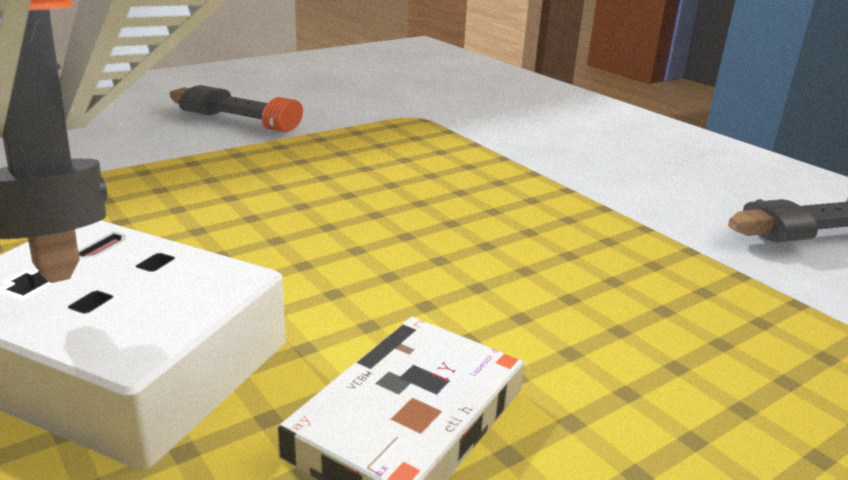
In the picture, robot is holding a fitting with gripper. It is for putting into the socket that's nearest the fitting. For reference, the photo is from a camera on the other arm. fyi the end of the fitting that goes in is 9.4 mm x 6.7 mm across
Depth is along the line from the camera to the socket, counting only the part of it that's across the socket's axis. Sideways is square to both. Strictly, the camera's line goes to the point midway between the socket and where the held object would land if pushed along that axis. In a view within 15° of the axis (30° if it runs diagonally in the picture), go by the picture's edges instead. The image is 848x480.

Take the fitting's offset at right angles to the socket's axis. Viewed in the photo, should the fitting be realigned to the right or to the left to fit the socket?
Right

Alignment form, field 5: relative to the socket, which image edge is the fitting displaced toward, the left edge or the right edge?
Left edge

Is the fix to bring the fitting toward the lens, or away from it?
Away from the lens, 1 mm.

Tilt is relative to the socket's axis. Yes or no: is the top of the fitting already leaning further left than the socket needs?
no

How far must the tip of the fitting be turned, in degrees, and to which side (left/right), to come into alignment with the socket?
2.3 degrees, right

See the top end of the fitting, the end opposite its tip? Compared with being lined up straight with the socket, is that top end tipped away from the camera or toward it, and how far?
Away from the camera, 3.8 degrees.

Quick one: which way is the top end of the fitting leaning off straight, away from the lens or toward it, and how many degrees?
Away from the lens, 3.8°

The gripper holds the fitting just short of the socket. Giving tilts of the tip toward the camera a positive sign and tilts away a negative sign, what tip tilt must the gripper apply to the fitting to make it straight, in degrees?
-3.8°

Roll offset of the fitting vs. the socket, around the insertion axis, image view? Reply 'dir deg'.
cw 27.2

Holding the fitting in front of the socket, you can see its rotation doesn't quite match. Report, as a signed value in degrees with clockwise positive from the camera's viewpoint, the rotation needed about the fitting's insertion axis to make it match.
-27.2 degrees
